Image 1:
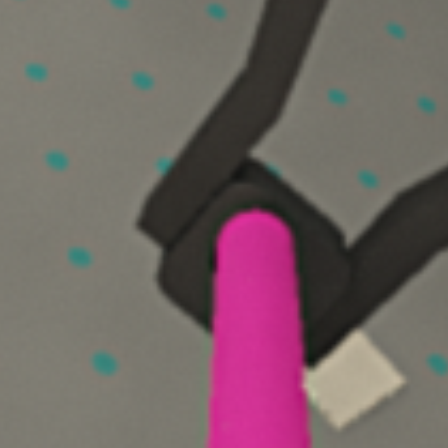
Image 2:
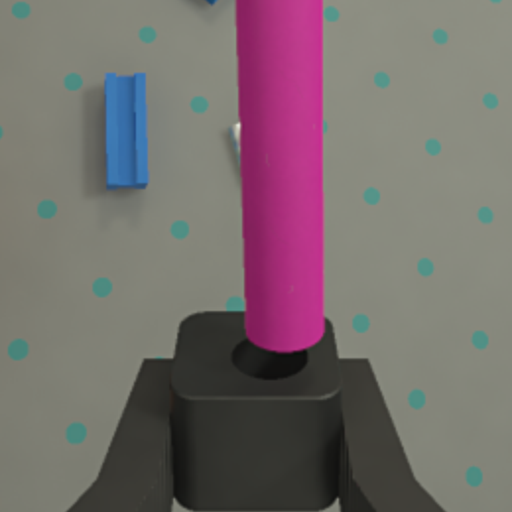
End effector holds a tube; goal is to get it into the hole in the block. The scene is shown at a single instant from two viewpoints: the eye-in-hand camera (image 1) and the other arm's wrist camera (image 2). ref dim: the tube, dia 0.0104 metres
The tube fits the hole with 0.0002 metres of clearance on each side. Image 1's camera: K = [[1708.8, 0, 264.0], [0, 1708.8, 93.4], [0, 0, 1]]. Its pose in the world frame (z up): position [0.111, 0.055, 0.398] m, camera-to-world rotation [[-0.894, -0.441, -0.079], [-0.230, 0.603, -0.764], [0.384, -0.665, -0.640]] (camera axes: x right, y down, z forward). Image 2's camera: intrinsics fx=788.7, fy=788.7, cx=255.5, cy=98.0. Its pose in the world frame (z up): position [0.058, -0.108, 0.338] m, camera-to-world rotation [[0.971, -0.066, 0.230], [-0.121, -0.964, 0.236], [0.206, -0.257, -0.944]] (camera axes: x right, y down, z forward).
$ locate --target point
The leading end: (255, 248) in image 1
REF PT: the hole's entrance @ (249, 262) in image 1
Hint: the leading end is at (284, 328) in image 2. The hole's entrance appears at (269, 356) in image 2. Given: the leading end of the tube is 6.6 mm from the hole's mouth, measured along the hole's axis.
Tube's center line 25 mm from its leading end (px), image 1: (256, 306)
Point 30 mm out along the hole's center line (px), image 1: (246, 328)
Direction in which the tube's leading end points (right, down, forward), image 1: [-0.01, -0.20, 0.98]
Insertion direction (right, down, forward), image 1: [0.00, -0.18, 0.98]
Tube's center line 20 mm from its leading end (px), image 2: (282, 189)
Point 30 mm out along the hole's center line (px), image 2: (270, 154)
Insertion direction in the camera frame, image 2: [0.00, 0.96, 0.28]
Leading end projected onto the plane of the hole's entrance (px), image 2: (284, 371)
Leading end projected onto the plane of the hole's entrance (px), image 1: (255, 235)
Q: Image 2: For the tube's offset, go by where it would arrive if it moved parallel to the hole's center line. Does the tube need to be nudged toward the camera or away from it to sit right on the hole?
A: Away from it
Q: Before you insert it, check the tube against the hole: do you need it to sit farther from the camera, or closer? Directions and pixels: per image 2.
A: Farther
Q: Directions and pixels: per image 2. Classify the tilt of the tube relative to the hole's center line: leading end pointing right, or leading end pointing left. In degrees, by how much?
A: 1° right
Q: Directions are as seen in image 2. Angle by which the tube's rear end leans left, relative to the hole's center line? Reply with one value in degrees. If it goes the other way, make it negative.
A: 1
